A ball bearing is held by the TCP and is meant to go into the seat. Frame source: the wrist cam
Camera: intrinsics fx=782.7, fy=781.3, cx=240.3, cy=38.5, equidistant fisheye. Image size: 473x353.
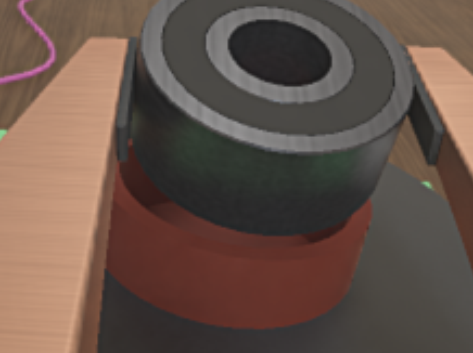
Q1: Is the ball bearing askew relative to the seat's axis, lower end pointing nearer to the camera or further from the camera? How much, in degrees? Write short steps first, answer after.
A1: If it were straight, the ball bearing would be seen about 65° from end-on
It's seen about 47° from end-on
Its back end leans 65 - 47 = 18° nearer to the camera, so its lower end points further from the camera
=> further, 18°
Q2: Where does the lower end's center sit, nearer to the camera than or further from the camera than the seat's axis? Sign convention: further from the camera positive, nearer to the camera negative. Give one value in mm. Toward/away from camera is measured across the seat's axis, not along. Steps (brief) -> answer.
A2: Lower end at (258, 134), seat at (238, 180)
Gap along the axis ≈ 13.2 mm
Pushed straight in, it lands at (243, 202)
Its miss has a component of 20.2 px nearer to the camera
Scale that way ≈ 2.7 px/mm
Offset = 20.2 / 2.7 = 7.5 mm
=> -7.5
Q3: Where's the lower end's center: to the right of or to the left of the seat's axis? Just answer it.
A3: right
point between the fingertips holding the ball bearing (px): (267, 56)
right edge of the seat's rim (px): (353, 204)
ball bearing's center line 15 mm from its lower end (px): (276, 66)
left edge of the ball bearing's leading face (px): (134, 104)
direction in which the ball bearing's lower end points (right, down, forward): [-0.17, 0.78, 0.60]
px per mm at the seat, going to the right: 5.5
